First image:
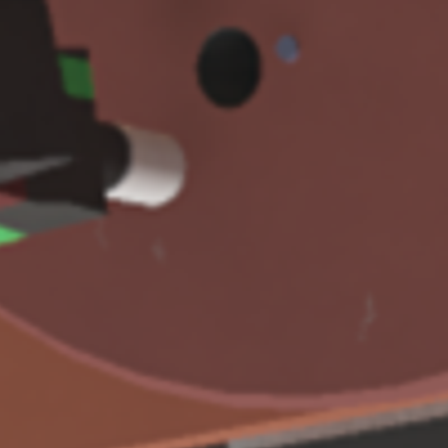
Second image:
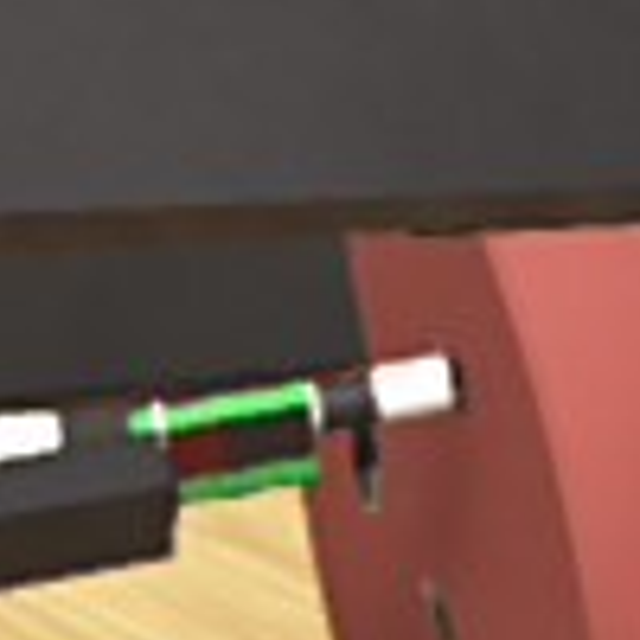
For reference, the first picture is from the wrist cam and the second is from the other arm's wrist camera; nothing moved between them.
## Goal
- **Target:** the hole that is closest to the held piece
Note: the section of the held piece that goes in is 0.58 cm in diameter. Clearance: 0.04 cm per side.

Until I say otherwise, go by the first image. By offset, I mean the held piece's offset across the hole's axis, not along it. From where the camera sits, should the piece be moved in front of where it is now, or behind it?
in front
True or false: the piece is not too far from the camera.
False
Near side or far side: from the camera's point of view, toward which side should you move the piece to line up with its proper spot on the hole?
Near side
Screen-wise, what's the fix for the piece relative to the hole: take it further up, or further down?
Take it further up on the screen.
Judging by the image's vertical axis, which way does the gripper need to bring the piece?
Up
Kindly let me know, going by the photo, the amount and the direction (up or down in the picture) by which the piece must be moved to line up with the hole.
Up, 8 mm
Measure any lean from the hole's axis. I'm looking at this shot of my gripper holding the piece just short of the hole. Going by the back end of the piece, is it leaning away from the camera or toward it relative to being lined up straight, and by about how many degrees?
Toward the camera, 5°
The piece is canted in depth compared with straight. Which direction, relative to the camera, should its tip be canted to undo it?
Toward the camera
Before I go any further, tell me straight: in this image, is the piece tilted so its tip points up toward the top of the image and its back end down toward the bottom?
No
